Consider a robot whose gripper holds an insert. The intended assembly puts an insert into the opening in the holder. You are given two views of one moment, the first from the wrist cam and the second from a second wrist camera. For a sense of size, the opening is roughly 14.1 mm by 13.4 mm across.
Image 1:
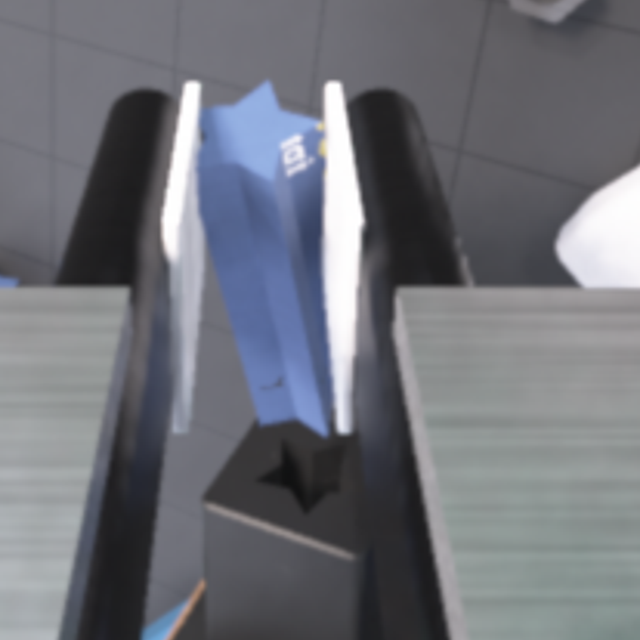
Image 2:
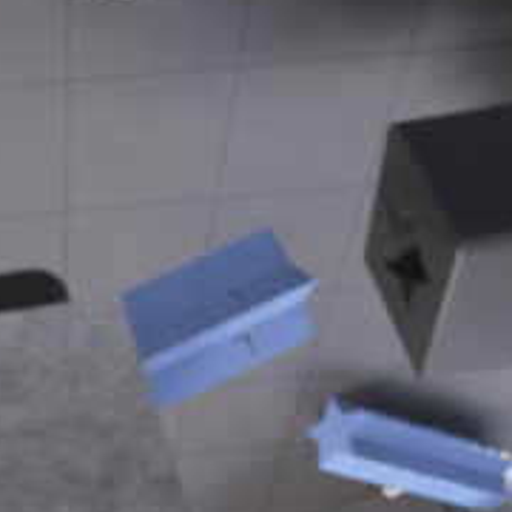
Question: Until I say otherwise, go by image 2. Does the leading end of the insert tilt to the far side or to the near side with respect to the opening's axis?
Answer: far side

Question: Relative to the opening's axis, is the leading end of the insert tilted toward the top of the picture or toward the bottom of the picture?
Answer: up

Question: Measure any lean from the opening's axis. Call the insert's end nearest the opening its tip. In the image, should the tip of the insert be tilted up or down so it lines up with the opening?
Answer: down
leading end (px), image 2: [283, 281]
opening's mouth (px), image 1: [310, 472]

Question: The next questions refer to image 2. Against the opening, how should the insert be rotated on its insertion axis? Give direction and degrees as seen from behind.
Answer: Clockwise 24.9°
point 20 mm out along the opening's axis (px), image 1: [313, 346]
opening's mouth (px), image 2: [404, 253]
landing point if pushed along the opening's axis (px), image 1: [304, 475]
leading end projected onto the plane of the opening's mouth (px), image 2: [406, 262]
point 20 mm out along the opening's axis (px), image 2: [227, 281]
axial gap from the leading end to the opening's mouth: 13.8 mm
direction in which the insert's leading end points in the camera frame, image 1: [0.15, 0.71, 0.69]
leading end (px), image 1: [305, 389]

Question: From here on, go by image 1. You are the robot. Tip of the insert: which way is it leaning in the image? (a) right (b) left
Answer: a

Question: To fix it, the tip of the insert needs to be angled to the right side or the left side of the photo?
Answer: It needs to be angled to the left side.
